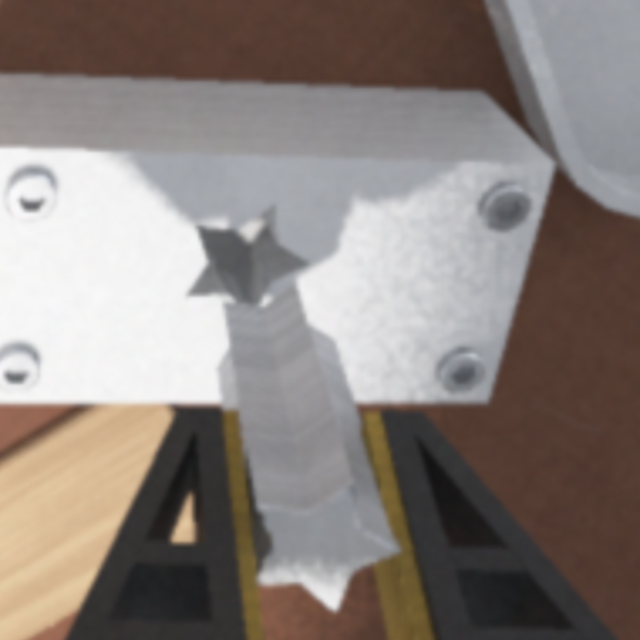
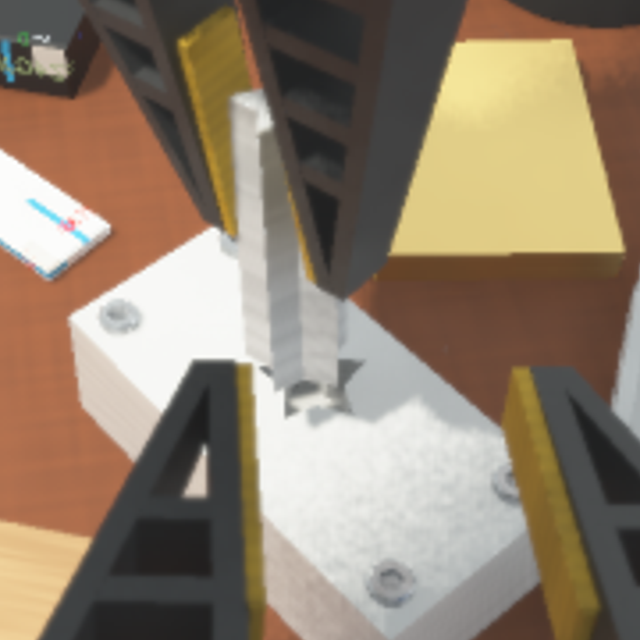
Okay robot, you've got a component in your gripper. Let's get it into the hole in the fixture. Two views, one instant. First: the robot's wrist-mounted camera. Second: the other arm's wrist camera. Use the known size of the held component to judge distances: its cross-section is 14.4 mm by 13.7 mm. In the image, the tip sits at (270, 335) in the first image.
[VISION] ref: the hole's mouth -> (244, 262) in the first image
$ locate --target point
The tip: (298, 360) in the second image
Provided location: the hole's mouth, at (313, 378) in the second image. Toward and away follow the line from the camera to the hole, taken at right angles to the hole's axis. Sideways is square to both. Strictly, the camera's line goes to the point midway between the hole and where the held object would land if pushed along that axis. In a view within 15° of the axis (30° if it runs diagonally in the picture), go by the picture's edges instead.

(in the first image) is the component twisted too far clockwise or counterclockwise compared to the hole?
counterclockwise
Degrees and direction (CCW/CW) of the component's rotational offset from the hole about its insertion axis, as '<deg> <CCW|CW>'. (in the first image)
3 CCW
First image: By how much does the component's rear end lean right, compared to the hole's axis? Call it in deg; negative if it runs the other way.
-6
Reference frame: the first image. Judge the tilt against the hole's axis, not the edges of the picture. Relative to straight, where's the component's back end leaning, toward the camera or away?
It's leaning toward the camera.
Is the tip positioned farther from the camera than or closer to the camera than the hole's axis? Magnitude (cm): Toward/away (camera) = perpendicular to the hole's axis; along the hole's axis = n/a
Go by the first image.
Farther, 0.46 cm
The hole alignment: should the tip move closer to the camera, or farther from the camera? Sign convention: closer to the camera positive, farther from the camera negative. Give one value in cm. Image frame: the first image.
0.46
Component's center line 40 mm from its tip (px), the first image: (314, 528)
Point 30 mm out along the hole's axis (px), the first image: (313, 400)
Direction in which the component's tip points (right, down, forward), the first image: [0.01, -0.43, 0.90]
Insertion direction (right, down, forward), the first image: [-0.15, -0.50, 0.85]
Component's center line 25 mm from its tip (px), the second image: (292, 218)
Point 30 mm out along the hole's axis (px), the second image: (321, 242)
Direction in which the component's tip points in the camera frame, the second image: [0.09, 0.78, 0.62]
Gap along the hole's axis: 0.97 cm
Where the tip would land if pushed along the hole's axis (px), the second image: (297, 401)
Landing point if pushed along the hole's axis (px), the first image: (250, 294)
